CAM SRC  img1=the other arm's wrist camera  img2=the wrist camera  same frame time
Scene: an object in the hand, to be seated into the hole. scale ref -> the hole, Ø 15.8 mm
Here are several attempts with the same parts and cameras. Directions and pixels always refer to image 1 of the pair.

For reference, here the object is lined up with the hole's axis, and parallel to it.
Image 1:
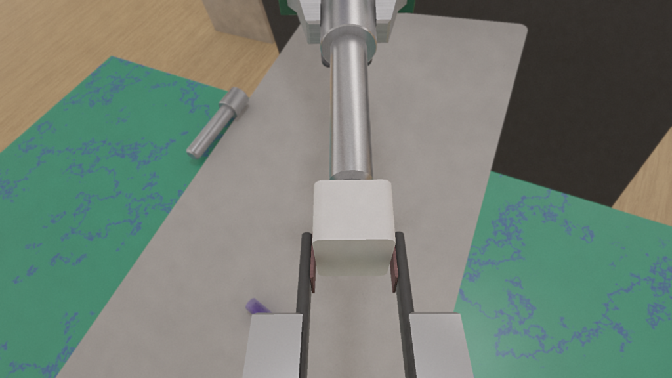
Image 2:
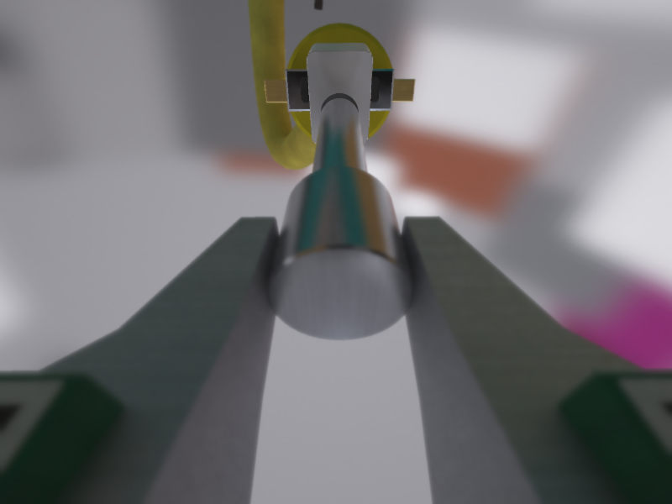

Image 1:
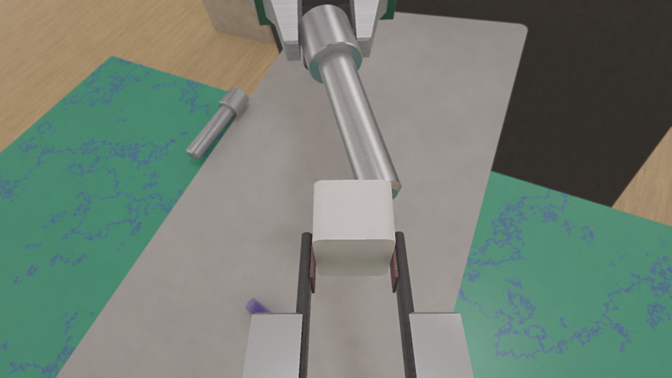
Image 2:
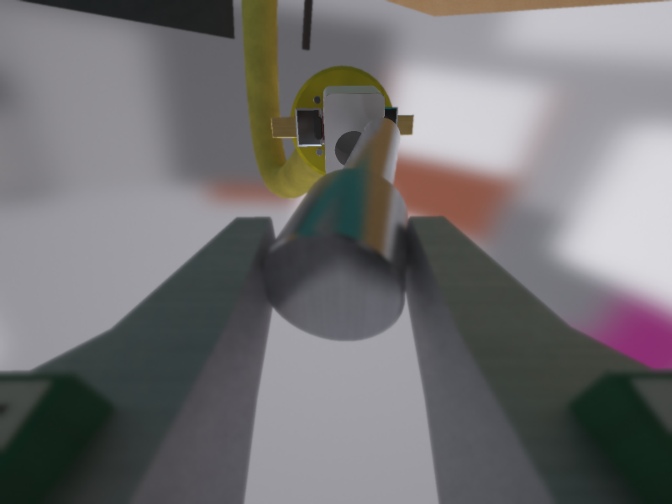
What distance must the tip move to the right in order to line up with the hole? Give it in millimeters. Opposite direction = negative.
-11
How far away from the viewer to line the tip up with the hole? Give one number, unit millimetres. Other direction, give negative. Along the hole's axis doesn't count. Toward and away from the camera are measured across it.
-7
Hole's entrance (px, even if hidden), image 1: [351, 198]
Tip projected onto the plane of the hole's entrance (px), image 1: [383, 206]
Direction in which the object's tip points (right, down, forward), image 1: [0.24, 0.84, -0.48]

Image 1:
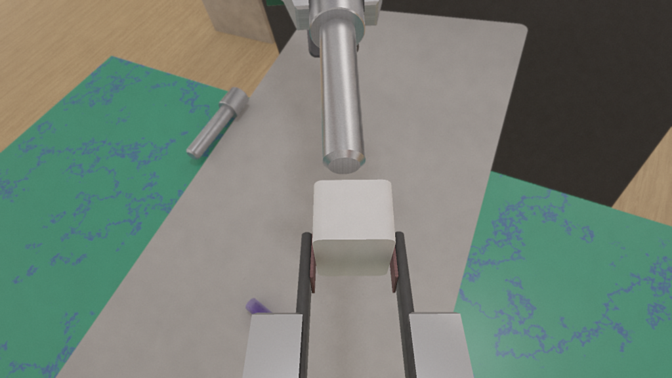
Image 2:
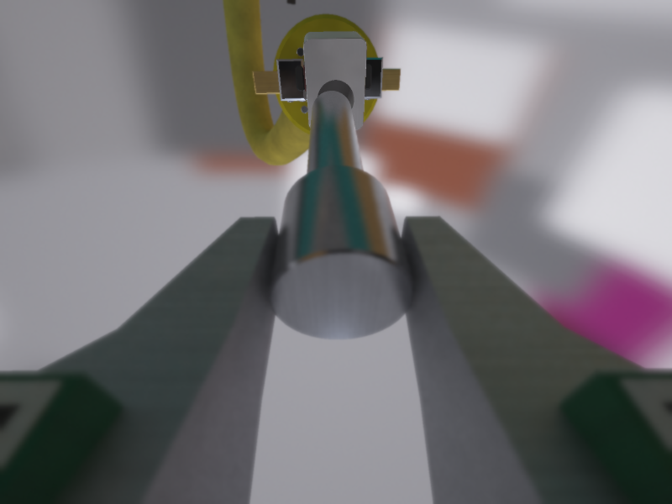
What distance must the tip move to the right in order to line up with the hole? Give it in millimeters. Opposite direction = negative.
+2
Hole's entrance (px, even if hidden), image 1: [351, 198]
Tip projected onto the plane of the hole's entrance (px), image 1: [344, 198]
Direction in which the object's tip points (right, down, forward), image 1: [0.03, 0.88, -0.47]

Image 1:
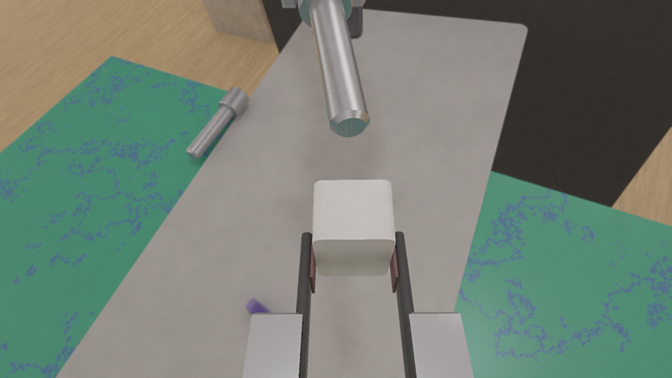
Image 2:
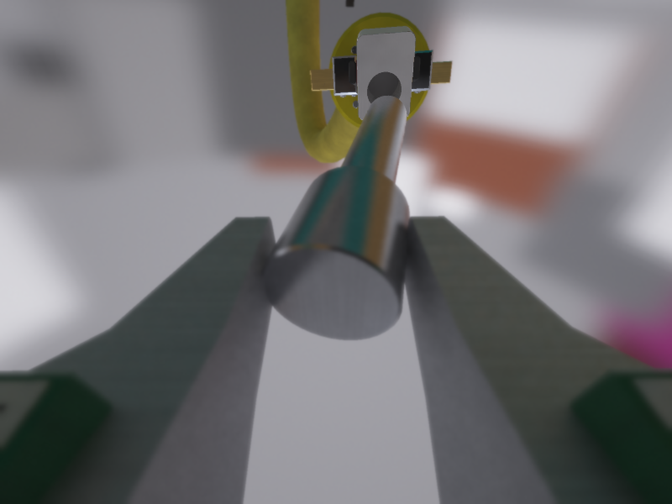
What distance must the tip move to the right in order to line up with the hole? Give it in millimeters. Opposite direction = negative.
0
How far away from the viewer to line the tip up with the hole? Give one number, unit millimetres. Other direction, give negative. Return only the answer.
+2
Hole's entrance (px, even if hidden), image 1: [351, 198]
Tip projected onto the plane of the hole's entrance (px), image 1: [352, 196]
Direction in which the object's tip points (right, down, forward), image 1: [0.15, 0.86, -0.49]

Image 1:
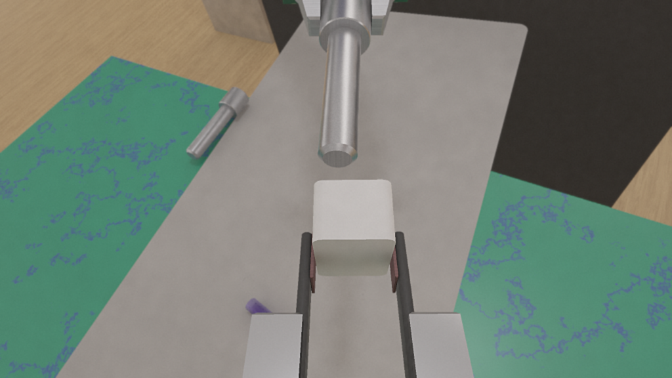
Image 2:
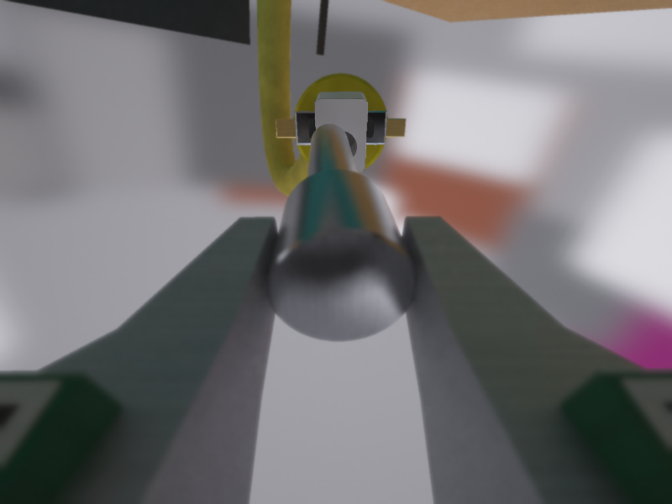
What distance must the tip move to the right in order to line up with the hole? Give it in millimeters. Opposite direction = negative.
+5
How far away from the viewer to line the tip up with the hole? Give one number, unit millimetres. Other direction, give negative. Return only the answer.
-9
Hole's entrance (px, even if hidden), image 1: [351, 198]
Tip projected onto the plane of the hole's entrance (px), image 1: [337, 210]
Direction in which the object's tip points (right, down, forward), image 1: [-0.05, 0.86, -0.51]

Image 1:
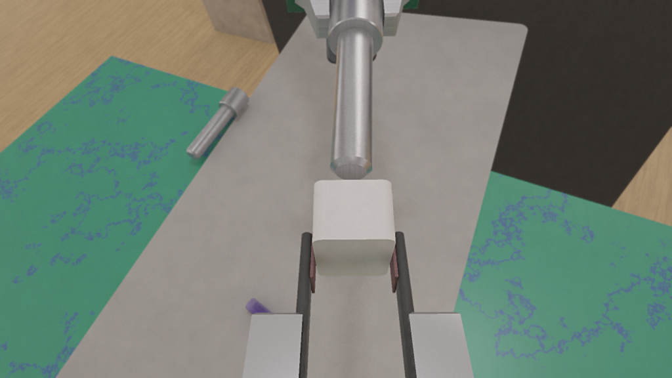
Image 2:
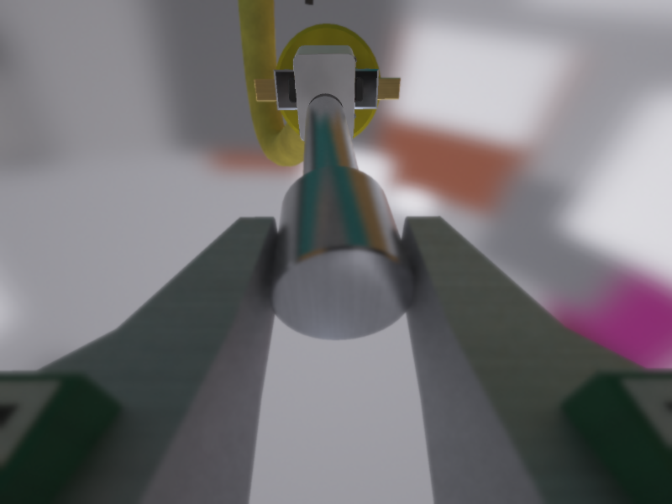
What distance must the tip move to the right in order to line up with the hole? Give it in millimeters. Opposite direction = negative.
0
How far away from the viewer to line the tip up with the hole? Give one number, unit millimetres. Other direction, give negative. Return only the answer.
-3
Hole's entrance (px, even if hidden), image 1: [351, 198]
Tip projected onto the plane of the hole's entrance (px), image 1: [351, 202]
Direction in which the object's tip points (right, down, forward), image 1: [-0.05, 0.87, -0.49]
